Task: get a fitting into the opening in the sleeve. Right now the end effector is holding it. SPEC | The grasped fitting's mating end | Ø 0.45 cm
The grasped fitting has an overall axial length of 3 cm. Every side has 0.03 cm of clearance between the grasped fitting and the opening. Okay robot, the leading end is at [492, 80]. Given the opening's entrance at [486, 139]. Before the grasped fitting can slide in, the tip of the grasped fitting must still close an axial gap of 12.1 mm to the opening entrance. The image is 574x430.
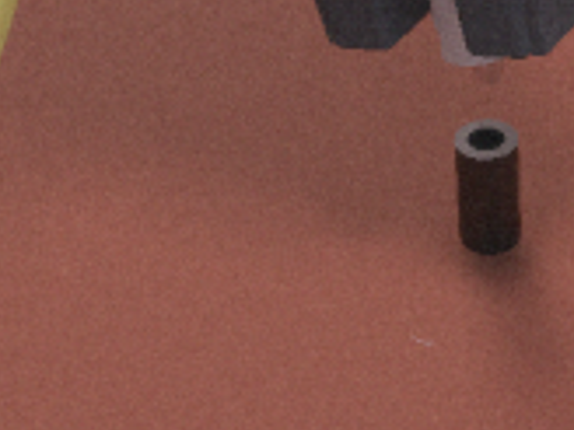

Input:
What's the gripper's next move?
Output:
Swing the fitting's top 11 degrees to the right and 8 degrees nearer to the camera, pivoting on its leading end. Shift the fitting 1.2 mm to the left and 3.5 mm further from the camera. Then push it straight in.
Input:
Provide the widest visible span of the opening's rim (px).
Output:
38 px
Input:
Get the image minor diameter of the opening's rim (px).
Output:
23 px
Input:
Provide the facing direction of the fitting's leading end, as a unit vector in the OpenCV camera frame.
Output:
[0.24, 0.88, 0.42]
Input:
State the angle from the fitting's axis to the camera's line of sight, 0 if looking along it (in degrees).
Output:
63 degrees
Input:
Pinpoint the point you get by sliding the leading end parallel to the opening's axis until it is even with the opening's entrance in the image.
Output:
[495, 154]
